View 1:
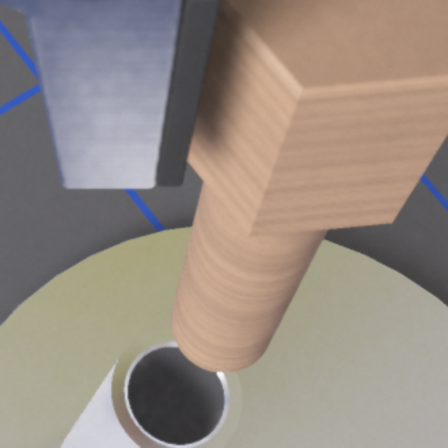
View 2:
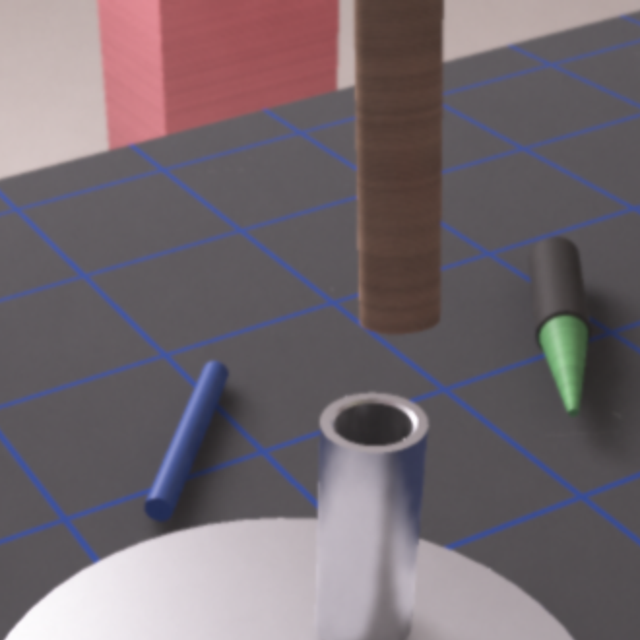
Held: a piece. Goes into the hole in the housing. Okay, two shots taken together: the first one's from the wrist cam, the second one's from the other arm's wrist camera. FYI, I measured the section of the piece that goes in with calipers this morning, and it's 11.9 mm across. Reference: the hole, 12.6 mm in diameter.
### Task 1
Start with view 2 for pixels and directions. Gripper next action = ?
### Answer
Swing the piece's back end 4° to the right and 10° nearer to the camera, pivoting on its tip. Shift the piece 3.1 mm to the left and 1.0 mm further from the camera. Then guide it straight in.
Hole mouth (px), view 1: (177, 393)
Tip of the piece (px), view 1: (222, 321)
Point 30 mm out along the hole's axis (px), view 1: (242, 316)
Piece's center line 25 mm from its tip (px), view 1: (246, 256)
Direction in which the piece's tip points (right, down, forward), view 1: [0.00, 0.43, 0.90]
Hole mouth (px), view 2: (373, 422)
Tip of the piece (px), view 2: (400, 320)
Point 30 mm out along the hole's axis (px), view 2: (382, 249)
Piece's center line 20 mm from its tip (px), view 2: (399, 186)
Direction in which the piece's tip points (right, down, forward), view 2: [0.10, 0.86, 0.49]
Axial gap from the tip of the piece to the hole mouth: 19.0 mm
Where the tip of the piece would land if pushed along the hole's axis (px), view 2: (393, 426)
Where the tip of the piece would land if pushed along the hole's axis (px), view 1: (182, 370)

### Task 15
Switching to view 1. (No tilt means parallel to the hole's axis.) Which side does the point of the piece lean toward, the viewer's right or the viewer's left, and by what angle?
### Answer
The viewer's right, 10°
